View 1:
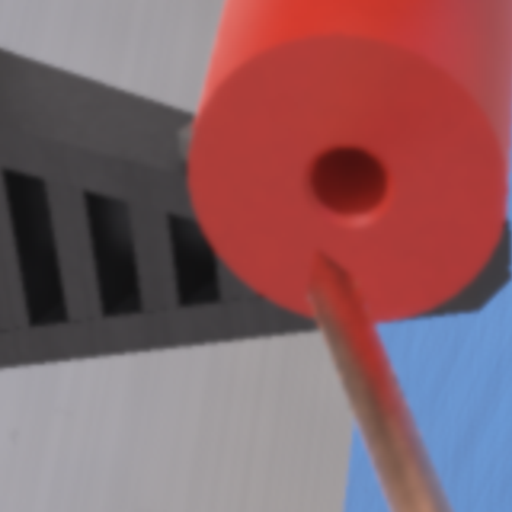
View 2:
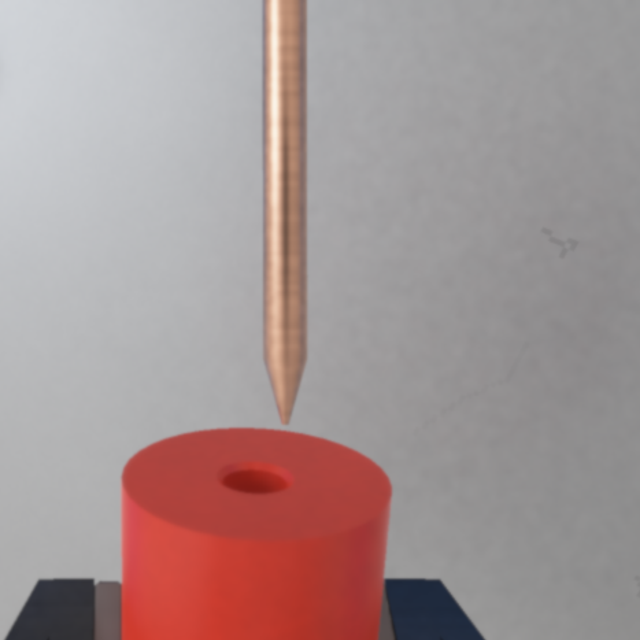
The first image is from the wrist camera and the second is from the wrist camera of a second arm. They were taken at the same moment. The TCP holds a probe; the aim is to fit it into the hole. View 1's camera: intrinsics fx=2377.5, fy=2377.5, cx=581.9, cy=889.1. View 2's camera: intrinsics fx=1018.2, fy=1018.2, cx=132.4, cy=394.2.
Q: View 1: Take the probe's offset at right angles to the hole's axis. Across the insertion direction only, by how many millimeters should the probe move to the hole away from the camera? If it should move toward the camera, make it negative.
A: -1.8 mm
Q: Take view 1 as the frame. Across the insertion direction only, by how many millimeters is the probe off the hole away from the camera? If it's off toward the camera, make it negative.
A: +1.8 mm
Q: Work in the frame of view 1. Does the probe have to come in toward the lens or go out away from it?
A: in
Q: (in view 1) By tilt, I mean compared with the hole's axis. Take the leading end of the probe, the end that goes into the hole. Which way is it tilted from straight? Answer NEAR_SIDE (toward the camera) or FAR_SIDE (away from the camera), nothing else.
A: FAR_SIDE
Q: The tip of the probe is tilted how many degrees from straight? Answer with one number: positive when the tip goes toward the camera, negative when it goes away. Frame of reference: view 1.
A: -4.1°
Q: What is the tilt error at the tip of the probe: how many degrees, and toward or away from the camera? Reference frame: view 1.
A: 4.1° away from the camera
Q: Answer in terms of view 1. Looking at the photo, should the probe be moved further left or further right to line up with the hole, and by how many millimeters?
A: Further right, 1.1 mm
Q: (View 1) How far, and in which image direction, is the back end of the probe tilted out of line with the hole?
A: 16.5° to the right
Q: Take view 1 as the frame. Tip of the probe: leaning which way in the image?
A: Left
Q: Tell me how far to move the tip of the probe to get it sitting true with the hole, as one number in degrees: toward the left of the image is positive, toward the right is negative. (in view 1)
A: -16.5°
